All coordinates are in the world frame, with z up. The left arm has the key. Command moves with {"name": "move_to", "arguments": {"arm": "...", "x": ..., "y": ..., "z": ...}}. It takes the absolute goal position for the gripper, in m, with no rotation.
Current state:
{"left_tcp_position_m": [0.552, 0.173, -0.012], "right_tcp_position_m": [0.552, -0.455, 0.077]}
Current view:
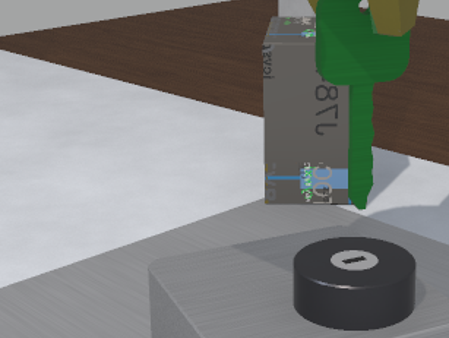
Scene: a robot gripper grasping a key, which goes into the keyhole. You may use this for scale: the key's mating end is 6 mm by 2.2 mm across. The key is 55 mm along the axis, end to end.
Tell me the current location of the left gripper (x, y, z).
[0.552, 0.173, -0.012]
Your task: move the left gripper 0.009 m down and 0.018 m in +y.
{"name": "move_to", "arguments": {"arm": "left", "x": 0.552, "y": 0.191, "z": -0.021}}
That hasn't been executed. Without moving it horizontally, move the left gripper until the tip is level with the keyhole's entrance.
{"name": "move_to", "arguments": {"arm": "left", "x": 0.552, "y": 0.173, "z": -0.027}}
